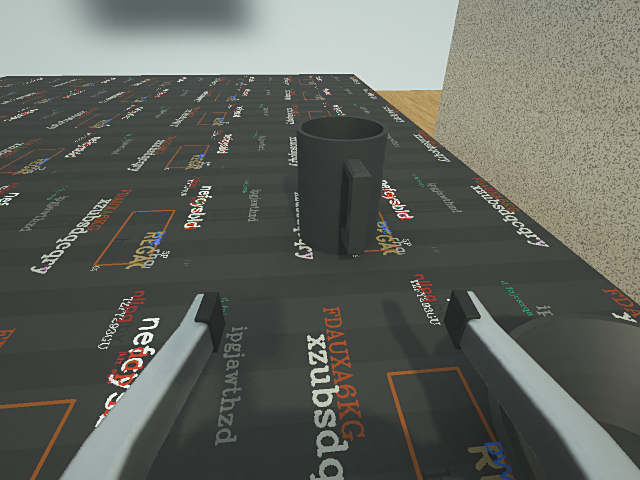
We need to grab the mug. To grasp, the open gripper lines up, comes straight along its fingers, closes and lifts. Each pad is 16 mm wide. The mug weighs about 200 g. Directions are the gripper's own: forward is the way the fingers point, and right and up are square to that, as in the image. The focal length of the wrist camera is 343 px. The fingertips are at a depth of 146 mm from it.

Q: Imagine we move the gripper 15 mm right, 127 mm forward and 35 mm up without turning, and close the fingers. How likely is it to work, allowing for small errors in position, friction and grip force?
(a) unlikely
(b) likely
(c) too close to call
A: a
